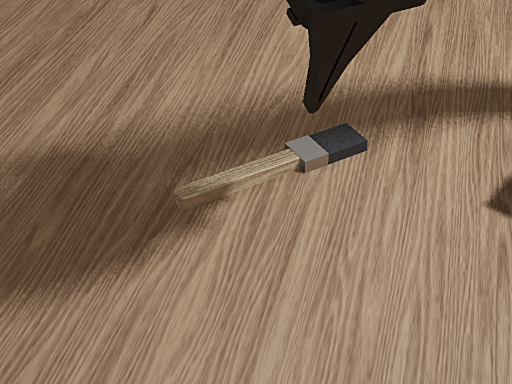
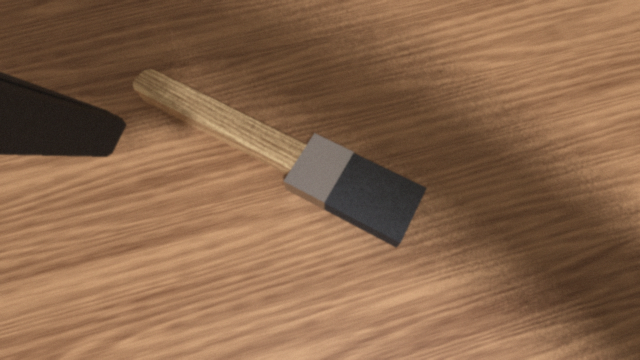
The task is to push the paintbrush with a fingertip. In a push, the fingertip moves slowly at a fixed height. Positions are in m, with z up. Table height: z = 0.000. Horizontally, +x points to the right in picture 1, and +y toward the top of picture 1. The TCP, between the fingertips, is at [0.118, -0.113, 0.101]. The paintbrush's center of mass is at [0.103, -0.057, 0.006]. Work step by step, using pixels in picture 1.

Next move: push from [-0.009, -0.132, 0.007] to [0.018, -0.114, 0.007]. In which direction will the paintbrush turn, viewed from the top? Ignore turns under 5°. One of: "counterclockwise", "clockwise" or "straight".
Center of mass: [285, 161]
Path: [157, 212] to [190, 199]
The line of the push goes through the center of mass.
That leaves almost no lever to turn it.
Answer: straight
